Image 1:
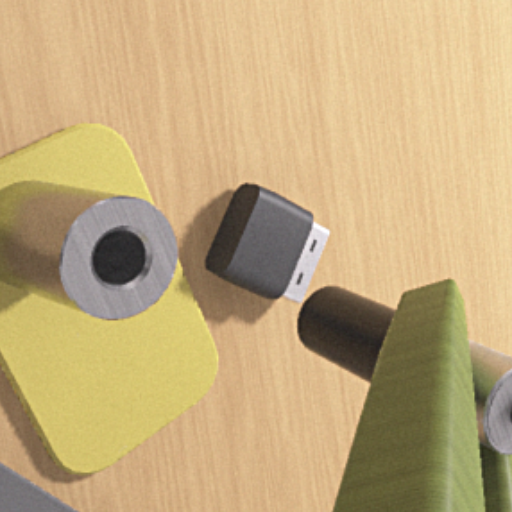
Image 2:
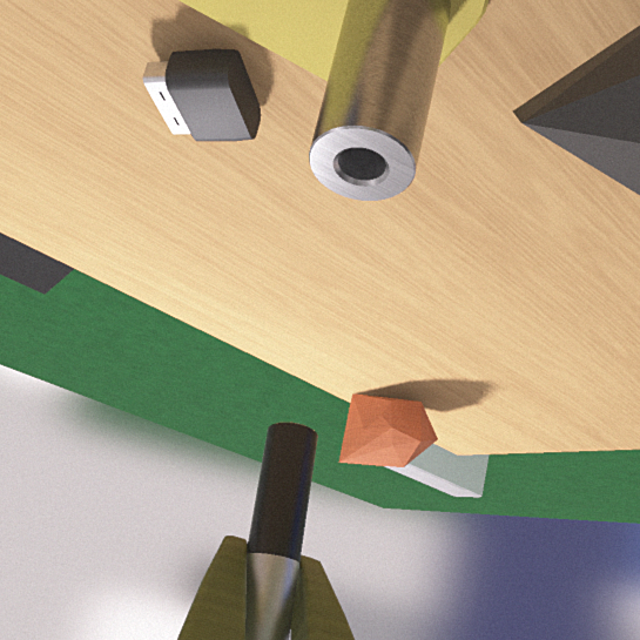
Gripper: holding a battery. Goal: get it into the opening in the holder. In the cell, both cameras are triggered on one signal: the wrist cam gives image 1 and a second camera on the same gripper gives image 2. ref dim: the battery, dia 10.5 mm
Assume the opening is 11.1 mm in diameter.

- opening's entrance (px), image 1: (122, 258)
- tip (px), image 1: (326, 319)
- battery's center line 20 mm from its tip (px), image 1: (401, 354)
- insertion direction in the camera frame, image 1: [-0.72, -0.07, 0.69]
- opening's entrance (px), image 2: (361, 167)
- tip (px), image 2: (293, 431)
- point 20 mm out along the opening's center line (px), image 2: (342, 245)
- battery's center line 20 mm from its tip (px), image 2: (278, 525)
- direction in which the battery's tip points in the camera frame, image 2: [0.16, -0.93, 0.33]
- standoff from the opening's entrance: 63.7 mm
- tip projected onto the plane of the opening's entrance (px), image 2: (356, 165)
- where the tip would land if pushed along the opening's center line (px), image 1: (124, 263)
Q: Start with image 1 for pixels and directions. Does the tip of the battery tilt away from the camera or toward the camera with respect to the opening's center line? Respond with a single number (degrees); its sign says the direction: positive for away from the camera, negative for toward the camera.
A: 7.0
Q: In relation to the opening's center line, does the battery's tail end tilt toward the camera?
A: yes
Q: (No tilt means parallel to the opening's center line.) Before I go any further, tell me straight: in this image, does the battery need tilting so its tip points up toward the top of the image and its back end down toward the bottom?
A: No
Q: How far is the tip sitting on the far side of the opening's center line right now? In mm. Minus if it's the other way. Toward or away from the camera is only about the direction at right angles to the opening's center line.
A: 0.8
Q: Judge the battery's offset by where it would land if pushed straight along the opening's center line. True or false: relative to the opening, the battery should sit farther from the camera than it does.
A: False
